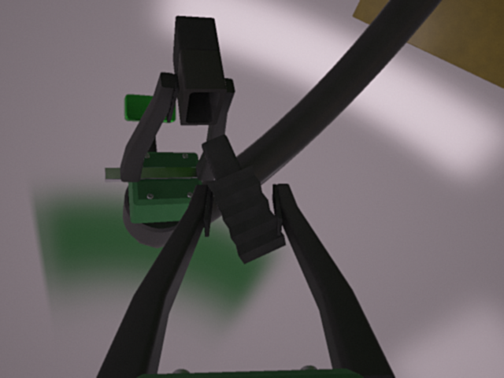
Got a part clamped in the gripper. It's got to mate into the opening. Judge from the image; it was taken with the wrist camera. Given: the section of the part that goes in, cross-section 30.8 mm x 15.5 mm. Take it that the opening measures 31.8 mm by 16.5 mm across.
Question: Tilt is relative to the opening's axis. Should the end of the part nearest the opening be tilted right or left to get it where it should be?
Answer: right

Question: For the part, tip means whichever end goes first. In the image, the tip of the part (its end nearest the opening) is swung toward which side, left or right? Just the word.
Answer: left

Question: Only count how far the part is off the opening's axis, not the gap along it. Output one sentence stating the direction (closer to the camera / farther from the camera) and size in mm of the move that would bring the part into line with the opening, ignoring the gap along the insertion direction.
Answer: Move it 17.0 mm closer to the camera.

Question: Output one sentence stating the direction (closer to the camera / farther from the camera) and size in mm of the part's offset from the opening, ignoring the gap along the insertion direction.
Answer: The part is 17.0 mm farther from the camera.

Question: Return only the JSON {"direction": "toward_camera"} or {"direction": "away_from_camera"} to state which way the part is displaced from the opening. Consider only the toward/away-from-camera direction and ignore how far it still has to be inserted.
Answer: {"direction": "away_from_camera"}

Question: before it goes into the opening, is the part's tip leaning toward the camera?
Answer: yes

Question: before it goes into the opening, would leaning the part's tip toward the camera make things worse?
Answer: yes

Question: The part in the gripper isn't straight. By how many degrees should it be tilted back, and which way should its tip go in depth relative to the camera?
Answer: 11°, tip away from the camera

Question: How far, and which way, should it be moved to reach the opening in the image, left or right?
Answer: 4.1 mm left

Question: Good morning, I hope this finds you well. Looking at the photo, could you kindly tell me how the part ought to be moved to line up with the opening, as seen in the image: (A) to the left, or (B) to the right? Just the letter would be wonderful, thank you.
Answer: A
